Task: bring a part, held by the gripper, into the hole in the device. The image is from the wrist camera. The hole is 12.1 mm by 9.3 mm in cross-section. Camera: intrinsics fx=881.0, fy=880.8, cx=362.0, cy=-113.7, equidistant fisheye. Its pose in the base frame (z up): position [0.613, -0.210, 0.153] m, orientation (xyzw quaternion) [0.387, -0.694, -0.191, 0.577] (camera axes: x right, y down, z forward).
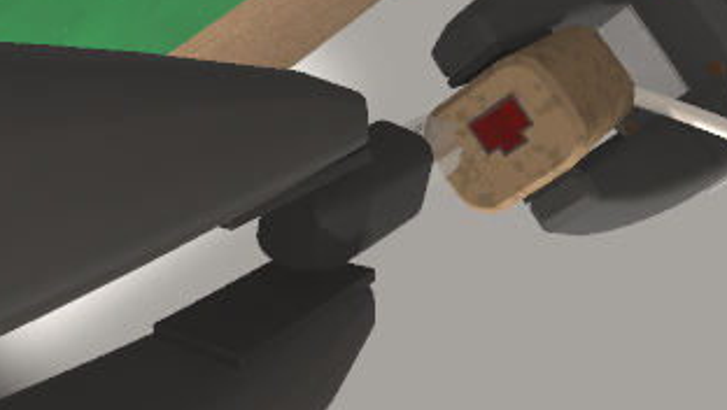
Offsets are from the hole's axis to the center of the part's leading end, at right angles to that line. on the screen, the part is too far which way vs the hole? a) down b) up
b
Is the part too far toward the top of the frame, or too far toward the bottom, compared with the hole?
Too far toward the top
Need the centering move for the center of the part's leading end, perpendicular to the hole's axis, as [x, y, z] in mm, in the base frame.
[0.1, 0.4, 3.1]
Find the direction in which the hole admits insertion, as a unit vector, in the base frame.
[-0.82, -0.57, 0.11]
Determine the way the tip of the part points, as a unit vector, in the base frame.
[-0.82, -0.57, 0.11]
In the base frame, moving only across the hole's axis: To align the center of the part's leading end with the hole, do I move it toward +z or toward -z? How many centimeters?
0.31 cm +z
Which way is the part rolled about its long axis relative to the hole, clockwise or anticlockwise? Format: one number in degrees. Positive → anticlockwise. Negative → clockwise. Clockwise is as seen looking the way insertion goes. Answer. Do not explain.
37
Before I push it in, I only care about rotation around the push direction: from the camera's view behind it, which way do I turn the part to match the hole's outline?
Clockwise
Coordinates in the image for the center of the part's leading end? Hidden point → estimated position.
[435, 146]
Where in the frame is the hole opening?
[499, 124]
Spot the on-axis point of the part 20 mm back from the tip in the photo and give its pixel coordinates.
[380, 177]
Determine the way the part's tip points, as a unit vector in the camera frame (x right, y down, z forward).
[0.53, -0.02, 0.85]
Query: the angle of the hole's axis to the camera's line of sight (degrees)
28
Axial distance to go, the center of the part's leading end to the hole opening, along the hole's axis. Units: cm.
2.61 cm
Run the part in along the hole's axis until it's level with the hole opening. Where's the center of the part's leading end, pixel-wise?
[491, 112]
